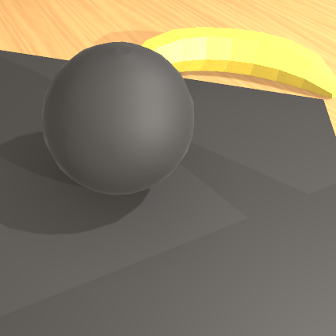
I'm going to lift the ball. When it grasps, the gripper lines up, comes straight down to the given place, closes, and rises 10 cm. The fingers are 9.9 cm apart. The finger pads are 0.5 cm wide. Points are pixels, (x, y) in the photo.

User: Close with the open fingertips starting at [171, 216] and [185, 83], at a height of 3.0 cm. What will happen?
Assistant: A finger catches its edge, and pushes it aside.
